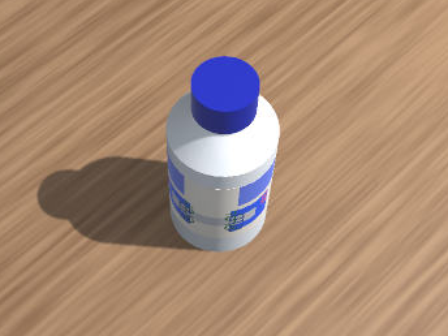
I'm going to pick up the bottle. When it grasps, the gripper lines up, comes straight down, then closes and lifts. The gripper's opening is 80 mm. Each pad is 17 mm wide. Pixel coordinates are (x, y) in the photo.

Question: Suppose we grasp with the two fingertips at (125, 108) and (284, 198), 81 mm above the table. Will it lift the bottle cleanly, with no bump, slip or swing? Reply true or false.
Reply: false
